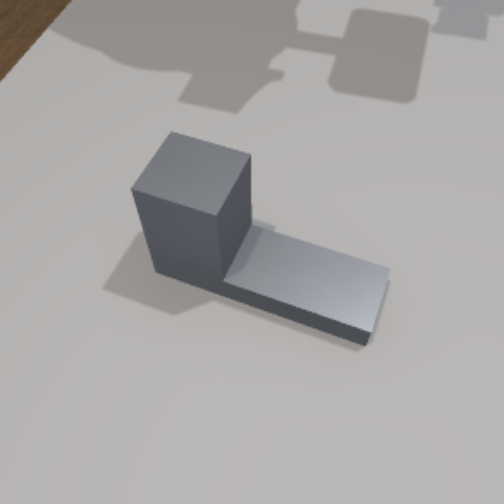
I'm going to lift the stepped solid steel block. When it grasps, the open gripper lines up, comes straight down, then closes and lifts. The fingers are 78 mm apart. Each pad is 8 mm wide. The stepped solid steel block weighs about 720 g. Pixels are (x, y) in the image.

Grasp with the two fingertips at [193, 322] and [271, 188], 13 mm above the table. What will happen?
It's held firmly, and lifts cleanly.
